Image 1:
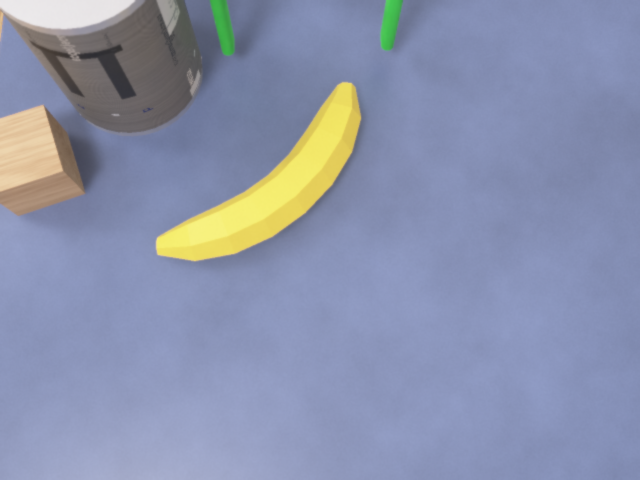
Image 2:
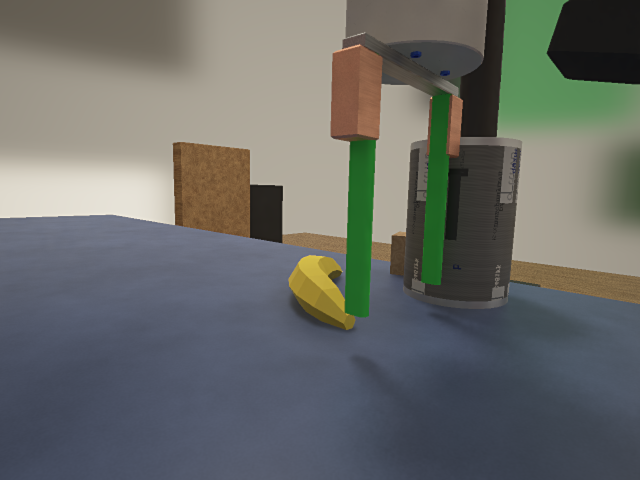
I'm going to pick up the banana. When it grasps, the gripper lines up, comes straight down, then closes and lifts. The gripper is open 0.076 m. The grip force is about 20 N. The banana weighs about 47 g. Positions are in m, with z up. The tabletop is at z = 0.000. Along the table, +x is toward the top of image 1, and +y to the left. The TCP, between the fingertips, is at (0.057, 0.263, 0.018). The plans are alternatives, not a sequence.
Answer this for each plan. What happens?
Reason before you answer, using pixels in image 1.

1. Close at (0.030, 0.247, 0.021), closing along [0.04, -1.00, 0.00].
Open fingertips: (264, 92) and (413, 87)
Their height above the table: 0.021 m
Way in: clear.
Between the pads: nothing. They close 0.002 m short of it.
Answer: The fingers miss it, and close on air.

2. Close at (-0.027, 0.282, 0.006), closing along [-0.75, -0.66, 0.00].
Open fingertips: (222, 150) and (318, 259)
Their height above the table: 0.006 m
Way in: clear.
The fingers overlap it by 0.018 m from their tips.
Width at the pads: 0.027 m
Once gripped, the pads press on it head-on.
Weight: about 47 g
Center of mass: (279, 185), 0.010 m horizontally from the middle of where it's gripped
The pads can hold that.
Answer: It's held firmly, and lifts cleanly.

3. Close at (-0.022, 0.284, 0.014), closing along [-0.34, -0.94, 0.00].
Open fingertips: (193, 166) and (336, 215)
Their height above the table: 0.014 m
Way in: clear.
The fingers overlap it by 0.009 m from their tips.
They meet a corner or a slope.
That's too steep for friction to hold.
Answer: It slips out of the fingers as they lift.
